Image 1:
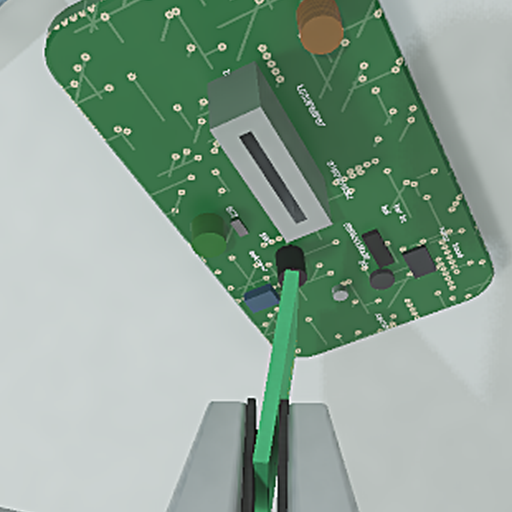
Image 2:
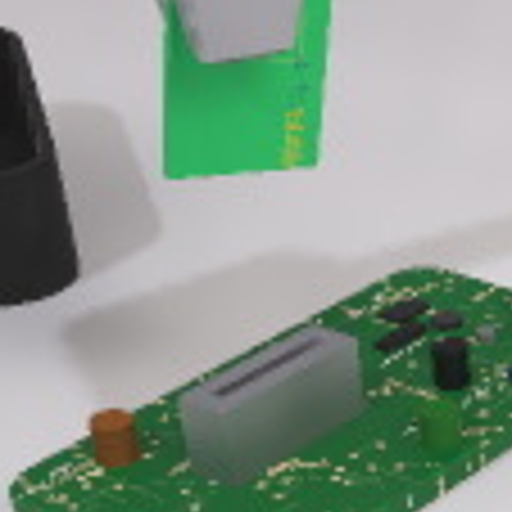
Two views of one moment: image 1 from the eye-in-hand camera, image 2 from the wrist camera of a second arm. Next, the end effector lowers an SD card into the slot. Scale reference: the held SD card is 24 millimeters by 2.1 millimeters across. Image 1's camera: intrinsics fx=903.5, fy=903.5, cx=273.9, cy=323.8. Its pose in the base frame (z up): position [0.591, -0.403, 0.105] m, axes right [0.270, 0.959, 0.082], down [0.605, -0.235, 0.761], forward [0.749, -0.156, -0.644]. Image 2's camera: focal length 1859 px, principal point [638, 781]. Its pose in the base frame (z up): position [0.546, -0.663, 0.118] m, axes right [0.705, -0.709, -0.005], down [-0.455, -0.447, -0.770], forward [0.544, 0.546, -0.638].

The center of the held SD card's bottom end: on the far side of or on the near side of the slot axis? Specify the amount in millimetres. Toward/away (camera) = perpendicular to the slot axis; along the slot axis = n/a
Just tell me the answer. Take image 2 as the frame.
0.1 mm to the near side

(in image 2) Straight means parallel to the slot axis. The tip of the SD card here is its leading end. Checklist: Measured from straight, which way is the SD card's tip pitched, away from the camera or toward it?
The tip is pitched 11° away from the camera.

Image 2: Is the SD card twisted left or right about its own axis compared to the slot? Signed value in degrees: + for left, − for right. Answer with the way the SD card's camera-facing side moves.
26

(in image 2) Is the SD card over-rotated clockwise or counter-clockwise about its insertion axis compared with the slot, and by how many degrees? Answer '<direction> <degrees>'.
clockwise 26

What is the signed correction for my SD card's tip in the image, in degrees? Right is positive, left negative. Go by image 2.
10°

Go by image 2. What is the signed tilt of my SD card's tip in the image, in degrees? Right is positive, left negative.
-10°
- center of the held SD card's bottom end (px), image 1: [291, 314]
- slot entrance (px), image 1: [274, 180]
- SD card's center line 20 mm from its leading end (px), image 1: [273, 423]
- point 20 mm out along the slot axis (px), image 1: [284, 256]
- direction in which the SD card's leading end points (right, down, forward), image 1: [0.14, -0.82, 0.55]
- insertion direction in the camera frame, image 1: [-0.08, -0.76, 0.64]
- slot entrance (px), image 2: [269, 366]
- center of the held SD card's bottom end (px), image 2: [241, 170]
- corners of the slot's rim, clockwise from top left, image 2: [210, 393], [314, 337], [325, 341], [222, 397]
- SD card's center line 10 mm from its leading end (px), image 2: [244, 110]
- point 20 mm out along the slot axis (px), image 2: [252, 251]
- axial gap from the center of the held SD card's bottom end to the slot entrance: 33.1 mm
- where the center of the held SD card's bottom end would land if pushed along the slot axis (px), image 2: [269, 366]
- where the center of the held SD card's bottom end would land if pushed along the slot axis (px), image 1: [274, 180]
